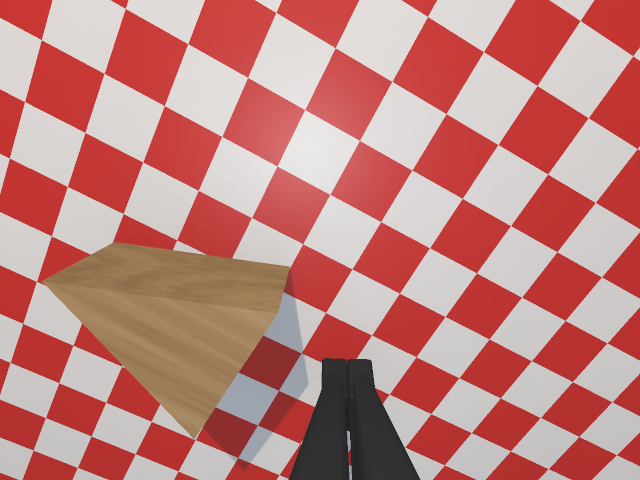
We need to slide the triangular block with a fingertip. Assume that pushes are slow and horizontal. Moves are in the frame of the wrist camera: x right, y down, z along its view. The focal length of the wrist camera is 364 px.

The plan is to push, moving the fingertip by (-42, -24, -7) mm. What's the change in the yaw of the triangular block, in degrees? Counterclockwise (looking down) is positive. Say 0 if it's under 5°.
0

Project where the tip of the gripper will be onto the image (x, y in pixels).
(236, 318)

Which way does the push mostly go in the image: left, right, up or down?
left

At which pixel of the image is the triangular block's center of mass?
(194, 318)
